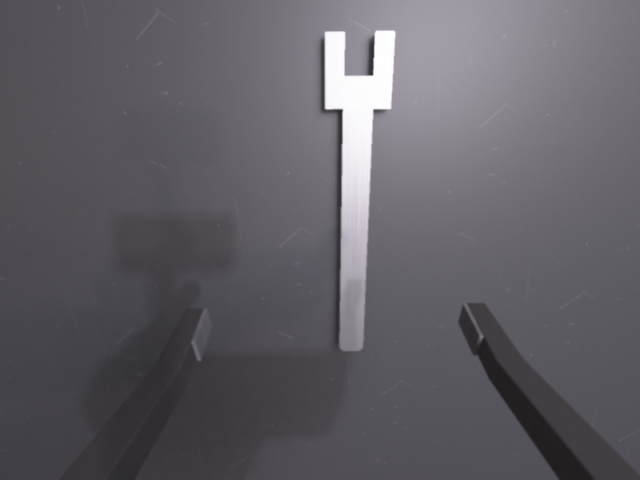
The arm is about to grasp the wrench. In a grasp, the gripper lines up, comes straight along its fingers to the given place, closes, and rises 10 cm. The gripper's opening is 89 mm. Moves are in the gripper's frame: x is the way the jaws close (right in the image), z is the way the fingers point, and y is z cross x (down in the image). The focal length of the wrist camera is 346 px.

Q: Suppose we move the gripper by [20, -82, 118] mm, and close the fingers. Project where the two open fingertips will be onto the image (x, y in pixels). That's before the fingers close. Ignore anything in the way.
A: [276, 33] and [450, 29]

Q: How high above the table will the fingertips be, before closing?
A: 32 mm

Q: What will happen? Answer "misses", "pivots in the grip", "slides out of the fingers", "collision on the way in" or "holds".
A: misses

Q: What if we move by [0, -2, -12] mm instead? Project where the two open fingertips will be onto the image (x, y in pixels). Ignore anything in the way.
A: [199, 339] and [474, 334]

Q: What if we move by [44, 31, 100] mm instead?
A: [326, 236] and [464, 233]

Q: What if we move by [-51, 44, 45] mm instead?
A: [152, 316] and [319, 312]

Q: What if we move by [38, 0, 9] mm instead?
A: [315, 298] and [551, 293]
